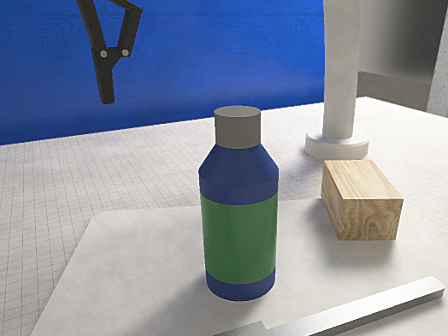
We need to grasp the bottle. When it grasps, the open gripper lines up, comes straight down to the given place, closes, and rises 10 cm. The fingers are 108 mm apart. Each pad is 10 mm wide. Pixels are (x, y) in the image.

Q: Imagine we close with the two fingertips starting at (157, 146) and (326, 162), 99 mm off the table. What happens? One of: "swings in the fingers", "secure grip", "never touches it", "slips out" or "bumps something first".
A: secure grip
